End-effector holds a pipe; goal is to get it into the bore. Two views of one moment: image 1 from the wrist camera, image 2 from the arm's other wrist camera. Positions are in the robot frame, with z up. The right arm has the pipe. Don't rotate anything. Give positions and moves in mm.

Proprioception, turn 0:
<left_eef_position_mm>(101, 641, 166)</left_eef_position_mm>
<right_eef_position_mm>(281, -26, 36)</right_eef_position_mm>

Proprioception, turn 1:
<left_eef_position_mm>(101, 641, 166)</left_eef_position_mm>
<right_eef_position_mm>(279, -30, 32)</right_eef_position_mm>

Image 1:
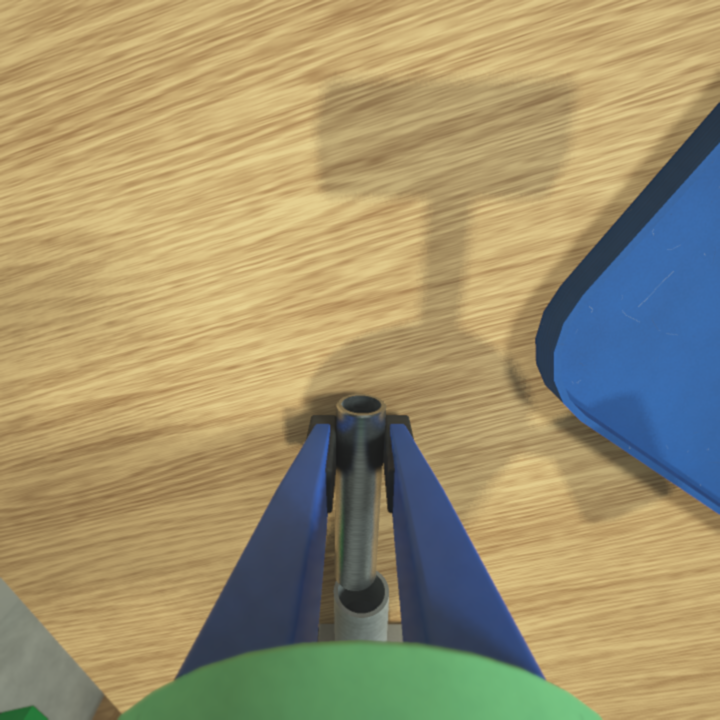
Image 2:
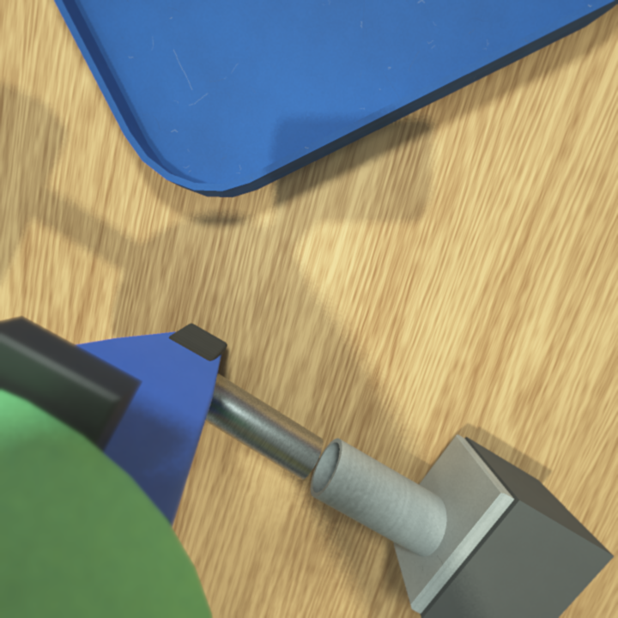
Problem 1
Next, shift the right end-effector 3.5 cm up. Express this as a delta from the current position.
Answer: (0, 0, 35)

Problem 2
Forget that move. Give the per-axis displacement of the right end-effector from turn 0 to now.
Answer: (-2, -4, -4)
